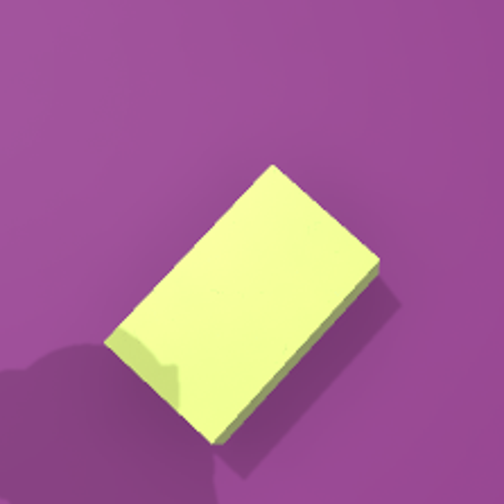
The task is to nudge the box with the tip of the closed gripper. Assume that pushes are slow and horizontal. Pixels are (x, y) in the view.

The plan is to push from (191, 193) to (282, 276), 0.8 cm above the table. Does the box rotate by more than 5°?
Yes.
